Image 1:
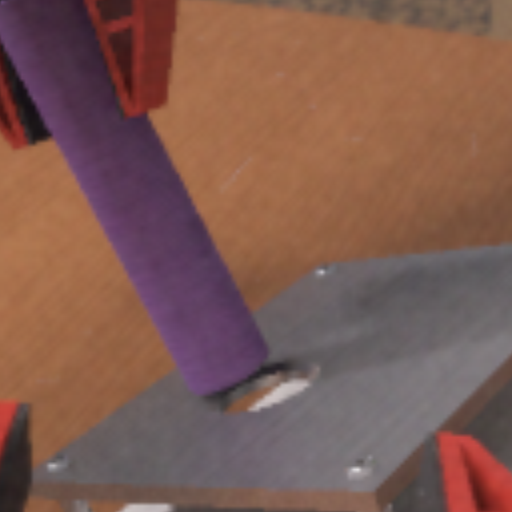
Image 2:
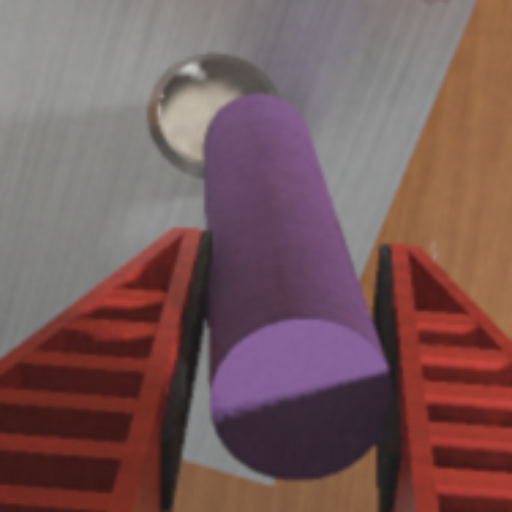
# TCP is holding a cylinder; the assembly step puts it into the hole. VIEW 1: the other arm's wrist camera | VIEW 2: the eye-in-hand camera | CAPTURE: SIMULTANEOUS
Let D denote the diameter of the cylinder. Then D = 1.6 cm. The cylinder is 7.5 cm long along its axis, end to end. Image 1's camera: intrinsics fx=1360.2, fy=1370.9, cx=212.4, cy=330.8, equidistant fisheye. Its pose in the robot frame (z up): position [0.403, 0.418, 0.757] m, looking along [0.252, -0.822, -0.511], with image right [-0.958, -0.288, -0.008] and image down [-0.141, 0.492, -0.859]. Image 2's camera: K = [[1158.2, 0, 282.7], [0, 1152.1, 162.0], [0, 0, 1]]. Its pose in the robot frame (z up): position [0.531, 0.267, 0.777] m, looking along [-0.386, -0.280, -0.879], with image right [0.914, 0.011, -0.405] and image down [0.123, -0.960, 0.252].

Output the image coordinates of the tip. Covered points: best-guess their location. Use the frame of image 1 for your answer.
(229, 369)

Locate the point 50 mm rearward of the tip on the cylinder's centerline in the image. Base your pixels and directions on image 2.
(281, 283)

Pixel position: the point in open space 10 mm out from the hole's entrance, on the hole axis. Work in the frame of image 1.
(245, 334)

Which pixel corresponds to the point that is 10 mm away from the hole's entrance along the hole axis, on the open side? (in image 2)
(209, 144)

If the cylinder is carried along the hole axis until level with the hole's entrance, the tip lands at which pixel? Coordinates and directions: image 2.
(258, 137)

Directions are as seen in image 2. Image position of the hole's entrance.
(215, 118)

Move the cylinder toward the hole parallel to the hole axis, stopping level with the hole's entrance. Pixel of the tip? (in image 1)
(235, 385)

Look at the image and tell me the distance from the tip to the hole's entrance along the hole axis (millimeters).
3.2 mm

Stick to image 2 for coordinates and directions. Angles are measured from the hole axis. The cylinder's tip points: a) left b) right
a

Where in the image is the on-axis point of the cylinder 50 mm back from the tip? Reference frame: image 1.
(98, 121)

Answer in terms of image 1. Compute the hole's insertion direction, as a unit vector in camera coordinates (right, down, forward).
[0.32, 0.91, 0.27]

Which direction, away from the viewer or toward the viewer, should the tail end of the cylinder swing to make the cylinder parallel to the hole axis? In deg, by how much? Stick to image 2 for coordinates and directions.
Away, 7°

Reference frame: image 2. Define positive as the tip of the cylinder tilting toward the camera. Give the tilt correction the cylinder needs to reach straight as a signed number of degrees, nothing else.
7

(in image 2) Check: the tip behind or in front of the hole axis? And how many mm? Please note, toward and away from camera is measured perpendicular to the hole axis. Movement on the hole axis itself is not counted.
Behind, 1.5 mm

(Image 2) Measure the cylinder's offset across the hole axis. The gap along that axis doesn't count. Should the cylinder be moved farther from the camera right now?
No

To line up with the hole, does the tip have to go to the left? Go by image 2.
Yes

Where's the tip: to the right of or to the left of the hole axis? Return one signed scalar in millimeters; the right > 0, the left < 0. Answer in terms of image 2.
+6.9

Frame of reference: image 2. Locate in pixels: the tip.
(257, 145)

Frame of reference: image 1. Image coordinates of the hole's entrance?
(262, 386)
